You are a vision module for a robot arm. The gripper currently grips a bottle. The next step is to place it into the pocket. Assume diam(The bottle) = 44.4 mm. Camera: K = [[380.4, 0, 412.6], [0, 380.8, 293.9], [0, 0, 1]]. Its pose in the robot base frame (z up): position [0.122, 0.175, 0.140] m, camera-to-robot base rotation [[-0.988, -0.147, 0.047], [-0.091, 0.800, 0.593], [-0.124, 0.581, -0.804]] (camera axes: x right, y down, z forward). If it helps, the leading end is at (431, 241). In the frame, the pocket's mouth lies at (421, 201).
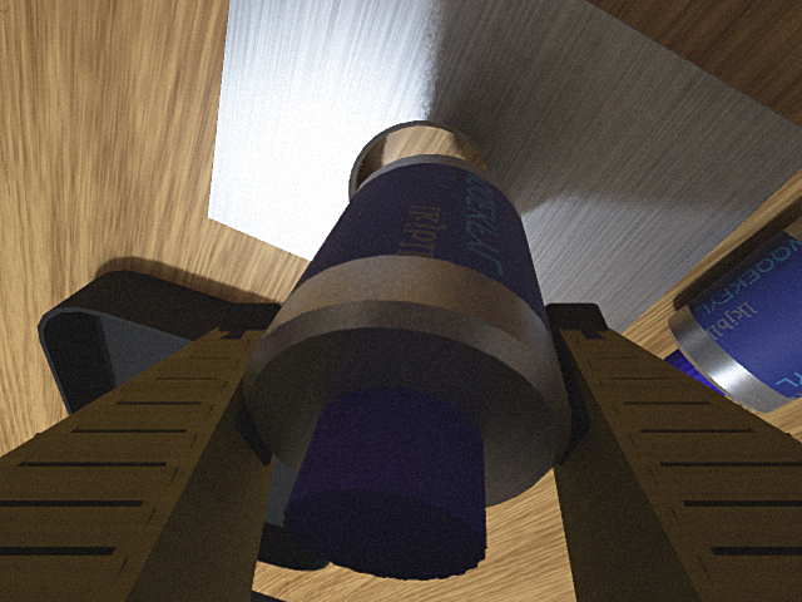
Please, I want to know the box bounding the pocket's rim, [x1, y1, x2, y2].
[353, 127, 491, 261]
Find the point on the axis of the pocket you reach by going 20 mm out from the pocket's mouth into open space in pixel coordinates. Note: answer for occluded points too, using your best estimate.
(414, 228)
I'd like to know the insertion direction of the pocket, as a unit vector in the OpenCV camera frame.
[0.12, -0.58, 0.80]
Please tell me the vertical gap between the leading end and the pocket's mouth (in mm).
35
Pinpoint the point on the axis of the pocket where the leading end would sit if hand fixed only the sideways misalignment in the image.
(407, 253)
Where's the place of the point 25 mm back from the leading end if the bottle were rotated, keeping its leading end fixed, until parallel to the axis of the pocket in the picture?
(421, 300)
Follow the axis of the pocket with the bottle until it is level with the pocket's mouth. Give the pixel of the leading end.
(441, 191)
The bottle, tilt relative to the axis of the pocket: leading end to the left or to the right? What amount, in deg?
0 degrees
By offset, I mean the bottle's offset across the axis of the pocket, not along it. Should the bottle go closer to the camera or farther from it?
Farther
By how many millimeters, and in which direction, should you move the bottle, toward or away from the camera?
5 mm away from the camera
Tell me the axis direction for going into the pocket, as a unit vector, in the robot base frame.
[0.00, 0.00, -1.00]
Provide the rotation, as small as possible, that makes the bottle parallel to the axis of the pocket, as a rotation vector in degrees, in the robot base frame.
[0, 0, 0]
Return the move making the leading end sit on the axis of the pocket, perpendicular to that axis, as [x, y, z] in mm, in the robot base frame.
[5.9, 4.4, 0.0]
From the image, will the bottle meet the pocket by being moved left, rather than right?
Yes
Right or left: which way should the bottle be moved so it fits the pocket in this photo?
left
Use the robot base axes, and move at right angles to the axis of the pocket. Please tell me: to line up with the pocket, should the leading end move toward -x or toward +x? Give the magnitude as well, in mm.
6 mm +x
